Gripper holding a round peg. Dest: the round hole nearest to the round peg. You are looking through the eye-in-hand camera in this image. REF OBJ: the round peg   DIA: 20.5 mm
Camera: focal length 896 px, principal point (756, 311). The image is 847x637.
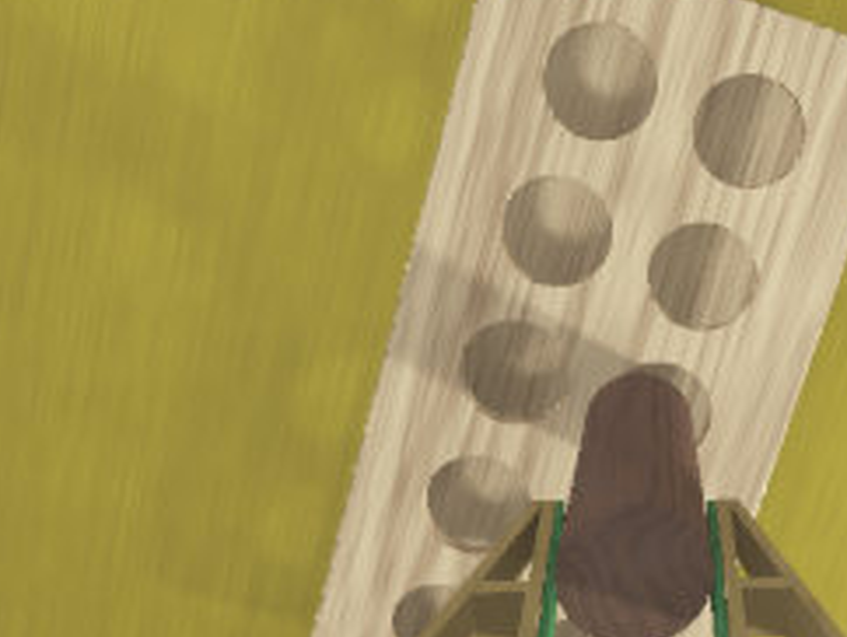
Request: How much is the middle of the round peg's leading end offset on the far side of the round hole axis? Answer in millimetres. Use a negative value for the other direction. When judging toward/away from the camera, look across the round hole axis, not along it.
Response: 2
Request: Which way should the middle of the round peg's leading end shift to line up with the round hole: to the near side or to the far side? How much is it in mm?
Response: near side, 2 mm
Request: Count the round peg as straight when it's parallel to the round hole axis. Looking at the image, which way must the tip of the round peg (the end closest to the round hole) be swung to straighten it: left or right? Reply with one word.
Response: right
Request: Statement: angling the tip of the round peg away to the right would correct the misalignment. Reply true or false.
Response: true
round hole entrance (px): (658, 413)
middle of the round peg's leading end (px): (638, 424)
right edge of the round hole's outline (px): (711, 417)
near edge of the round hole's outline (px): (663, 362)
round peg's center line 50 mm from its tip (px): (636, 546)
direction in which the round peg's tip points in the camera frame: [-0.12, -0.22, 0.97]
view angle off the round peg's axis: 20°
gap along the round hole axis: 2 mm
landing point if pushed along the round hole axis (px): (639, 421)
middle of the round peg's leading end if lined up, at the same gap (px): (658, 416)
